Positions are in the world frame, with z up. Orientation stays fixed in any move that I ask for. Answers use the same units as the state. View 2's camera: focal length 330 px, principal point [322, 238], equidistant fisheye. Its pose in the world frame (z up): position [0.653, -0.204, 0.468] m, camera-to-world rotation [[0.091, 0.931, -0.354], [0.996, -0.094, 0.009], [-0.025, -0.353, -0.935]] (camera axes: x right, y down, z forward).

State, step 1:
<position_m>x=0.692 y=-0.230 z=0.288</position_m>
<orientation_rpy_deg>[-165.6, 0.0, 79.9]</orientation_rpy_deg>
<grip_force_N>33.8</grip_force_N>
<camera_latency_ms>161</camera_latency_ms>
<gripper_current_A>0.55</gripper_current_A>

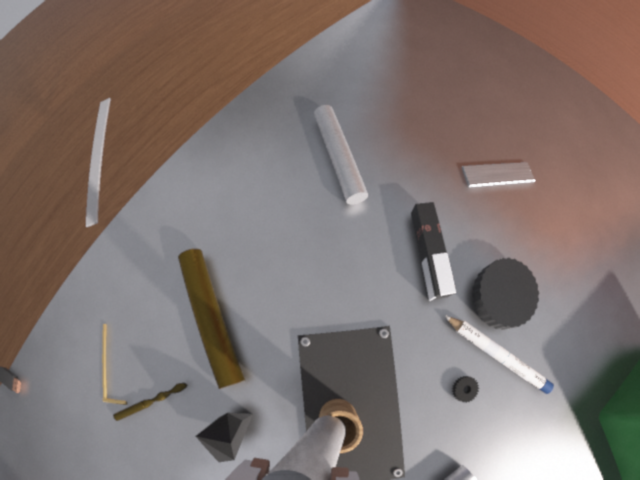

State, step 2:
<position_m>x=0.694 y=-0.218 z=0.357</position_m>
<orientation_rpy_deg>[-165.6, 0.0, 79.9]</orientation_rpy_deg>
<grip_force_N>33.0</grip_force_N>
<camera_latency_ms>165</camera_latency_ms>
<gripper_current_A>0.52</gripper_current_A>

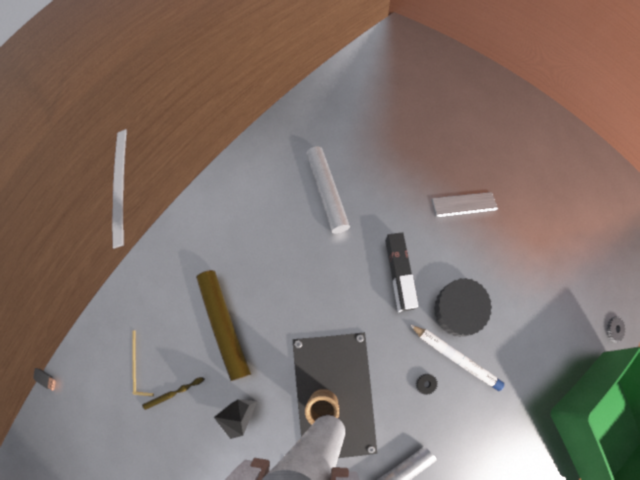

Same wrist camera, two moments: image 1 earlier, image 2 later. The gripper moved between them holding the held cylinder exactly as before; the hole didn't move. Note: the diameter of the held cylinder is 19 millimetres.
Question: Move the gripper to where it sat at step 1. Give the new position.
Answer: x=0.692 y=-0.230 z=0.288

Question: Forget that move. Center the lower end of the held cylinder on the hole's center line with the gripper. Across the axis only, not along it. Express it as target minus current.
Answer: x=0.000 y=-0.005 z=0.000

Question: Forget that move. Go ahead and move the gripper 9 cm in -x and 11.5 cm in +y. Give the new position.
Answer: x=0.604 y=-0.103 z=0.357
